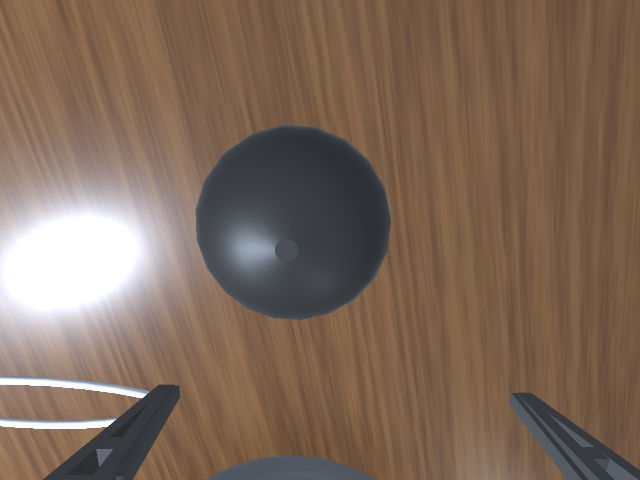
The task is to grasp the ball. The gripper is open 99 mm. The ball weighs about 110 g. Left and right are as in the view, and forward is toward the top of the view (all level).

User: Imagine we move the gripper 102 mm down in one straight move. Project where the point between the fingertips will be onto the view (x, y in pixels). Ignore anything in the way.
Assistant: (332, 274)

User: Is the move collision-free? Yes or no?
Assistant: No
